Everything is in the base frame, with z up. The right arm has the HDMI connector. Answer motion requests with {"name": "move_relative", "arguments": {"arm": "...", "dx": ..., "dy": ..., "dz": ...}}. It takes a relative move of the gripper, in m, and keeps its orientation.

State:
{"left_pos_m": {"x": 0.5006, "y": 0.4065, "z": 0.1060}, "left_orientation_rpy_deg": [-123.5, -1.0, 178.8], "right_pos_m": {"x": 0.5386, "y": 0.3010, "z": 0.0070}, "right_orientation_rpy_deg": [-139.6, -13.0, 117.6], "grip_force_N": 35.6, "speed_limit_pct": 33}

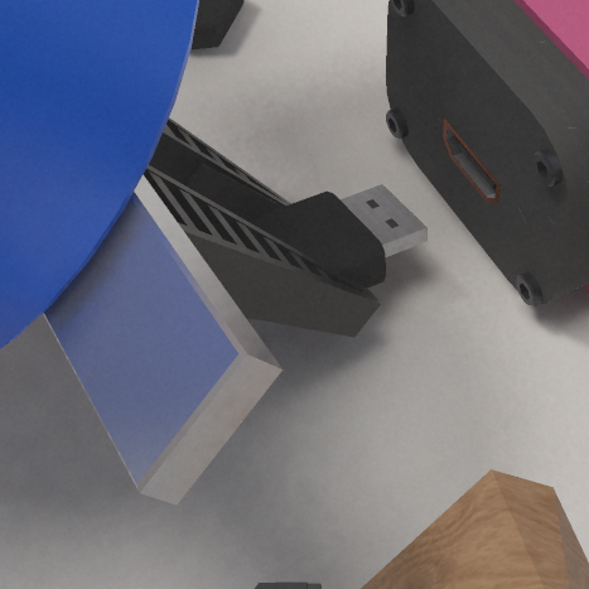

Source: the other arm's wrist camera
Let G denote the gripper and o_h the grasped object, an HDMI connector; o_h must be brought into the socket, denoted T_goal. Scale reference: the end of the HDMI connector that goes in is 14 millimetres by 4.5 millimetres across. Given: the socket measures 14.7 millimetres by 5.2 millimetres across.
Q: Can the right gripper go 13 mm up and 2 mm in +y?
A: {"name": "move_relative", "arguments": {"arm": "right", "dx": 0.0000, "dy": 0.0020, "dz": 0.0130}}
